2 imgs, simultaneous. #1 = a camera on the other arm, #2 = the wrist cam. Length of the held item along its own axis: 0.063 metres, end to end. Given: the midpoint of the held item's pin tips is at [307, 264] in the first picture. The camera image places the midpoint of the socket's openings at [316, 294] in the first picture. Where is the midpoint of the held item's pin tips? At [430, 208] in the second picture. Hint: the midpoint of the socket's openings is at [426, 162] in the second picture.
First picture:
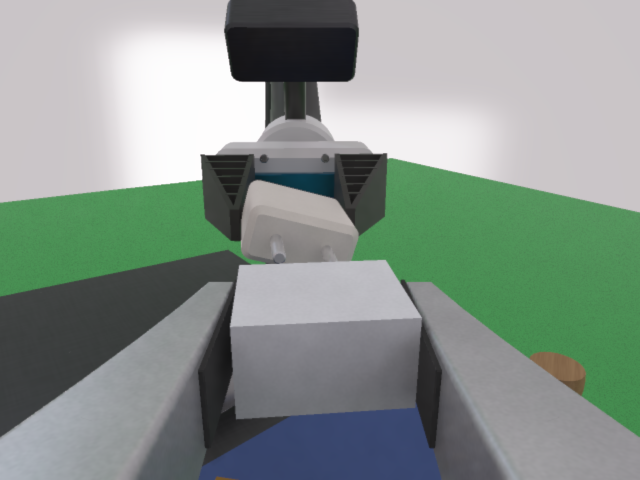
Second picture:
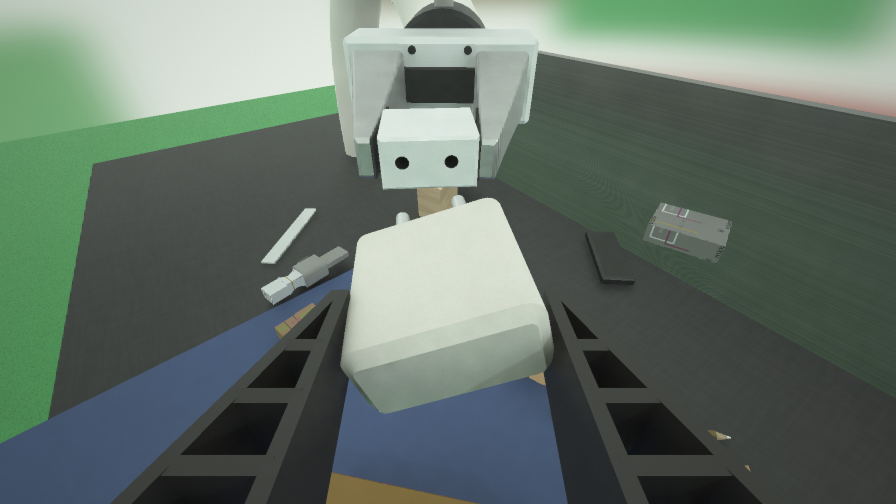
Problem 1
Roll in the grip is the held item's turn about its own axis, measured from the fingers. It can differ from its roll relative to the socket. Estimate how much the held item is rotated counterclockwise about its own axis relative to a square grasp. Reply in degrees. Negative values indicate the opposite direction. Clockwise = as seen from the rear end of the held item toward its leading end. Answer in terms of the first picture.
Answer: 16.1
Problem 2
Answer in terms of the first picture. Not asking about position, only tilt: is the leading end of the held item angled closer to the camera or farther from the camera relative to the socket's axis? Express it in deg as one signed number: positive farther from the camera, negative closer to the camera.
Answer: 1.5
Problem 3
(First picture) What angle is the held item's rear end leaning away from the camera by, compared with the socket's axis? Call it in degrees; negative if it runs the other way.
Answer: -1.5
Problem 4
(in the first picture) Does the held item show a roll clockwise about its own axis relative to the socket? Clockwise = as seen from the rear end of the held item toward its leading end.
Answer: no
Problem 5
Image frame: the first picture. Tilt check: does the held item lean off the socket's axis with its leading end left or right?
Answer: right
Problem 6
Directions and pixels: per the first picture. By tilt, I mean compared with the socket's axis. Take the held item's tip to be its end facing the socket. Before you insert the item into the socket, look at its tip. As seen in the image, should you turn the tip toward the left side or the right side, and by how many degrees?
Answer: The left side, 2.3 degrees
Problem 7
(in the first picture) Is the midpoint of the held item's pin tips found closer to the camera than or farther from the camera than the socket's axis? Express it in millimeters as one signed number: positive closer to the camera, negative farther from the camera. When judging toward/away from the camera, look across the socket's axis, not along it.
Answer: -3
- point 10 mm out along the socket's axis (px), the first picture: [313, 280]
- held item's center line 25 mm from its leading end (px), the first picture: [299, 239]
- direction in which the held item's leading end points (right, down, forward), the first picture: [0.14, 0.33, -0.93]
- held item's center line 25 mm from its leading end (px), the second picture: [436, 254]
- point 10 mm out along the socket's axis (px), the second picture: [427, 174]
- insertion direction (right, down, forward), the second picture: [-0.06, -0.61, 0.79]
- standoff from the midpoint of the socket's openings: 30 mm
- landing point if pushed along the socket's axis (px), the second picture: [427, 168]
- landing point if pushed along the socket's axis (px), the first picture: [315, 304]
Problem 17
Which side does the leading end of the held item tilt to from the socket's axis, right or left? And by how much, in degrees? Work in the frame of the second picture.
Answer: 2.5 degrees left
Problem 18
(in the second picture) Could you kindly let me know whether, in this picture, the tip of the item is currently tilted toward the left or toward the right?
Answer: The tip is tilted toward the left.
